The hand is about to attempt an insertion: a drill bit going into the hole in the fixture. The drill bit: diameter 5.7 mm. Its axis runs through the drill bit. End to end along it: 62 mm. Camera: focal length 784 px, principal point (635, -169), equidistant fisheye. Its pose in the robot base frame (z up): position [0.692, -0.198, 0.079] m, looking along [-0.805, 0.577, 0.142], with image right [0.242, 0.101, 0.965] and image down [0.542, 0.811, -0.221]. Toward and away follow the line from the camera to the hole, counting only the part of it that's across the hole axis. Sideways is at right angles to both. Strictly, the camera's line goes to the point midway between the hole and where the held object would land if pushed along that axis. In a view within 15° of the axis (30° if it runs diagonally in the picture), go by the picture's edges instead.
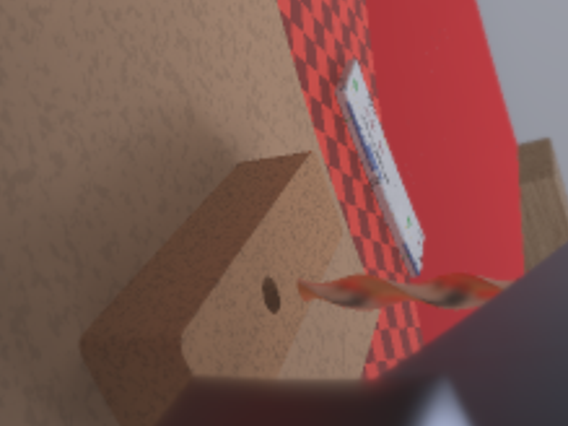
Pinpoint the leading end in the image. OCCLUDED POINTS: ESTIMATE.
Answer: (302, 290)
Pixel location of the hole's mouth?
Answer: (271, 295)
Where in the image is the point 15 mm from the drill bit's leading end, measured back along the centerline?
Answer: (398, 292)
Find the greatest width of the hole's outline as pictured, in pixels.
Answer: 39
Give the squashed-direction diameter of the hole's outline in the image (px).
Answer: 16
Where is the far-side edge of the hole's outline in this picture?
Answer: (279, 294)
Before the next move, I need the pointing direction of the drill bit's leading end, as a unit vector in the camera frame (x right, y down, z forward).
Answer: [-0.99, 0.06, -0.12]
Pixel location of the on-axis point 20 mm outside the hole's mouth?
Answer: (384, 281)
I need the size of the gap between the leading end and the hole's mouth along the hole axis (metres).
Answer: 0.009
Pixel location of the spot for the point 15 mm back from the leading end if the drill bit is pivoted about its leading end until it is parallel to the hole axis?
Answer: (394, 277)
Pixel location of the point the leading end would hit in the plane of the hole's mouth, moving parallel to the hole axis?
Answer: (248, 295)
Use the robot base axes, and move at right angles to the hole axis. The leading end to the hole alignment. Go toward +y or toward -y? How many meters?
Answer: 0.008 m +y
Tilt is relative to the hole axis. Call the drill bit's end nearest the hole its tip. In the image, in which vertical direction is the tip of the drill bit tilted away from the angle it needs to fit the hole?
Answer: Up
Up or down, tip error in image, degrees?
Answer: Up 9°
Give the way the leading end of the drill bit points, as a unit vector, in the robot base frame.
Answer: [-0.11, -0.12, -0.99]
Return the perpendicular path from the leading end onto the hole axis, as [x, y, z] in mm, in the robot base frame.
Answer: [-3.5, 7.8, 0.0]
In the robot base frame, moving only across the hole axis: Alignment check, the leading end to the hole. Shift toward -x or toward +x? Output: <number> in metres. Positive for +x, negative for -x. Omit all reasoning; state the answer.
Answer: -0.003
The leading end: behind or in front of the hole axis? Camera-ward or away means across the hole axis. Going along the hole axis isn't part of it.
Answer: in front
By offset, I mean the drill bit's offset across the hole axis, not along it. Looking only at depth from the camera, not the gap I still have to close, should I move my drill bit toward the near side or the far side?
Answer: Toward the far side.
